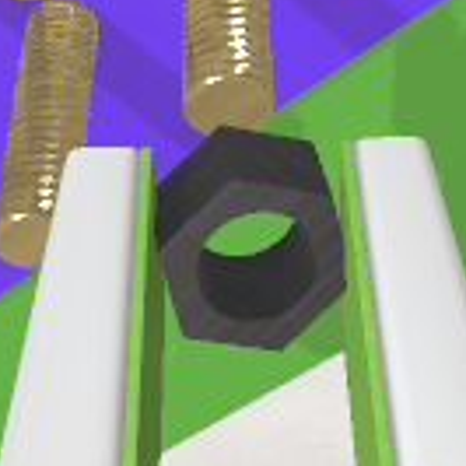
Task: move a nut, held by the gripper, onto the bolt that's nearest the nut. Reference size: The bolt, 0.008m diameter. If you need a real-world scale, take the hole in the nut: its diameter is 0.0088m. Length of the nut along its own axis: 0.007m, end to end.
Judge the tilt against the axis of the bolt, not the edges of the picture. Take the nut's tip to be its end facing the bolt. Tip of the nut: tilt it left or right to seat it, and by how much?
Right by 8°
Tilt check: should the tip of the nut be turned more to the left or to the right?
right
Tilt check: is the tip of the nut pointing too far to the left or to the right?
left
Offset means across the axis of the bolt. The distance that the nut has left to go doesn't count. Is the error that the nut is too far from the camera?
No
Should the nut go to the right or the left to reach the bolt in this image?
The left
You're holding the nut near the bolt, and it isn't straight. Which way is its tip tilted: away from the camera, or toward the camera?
away
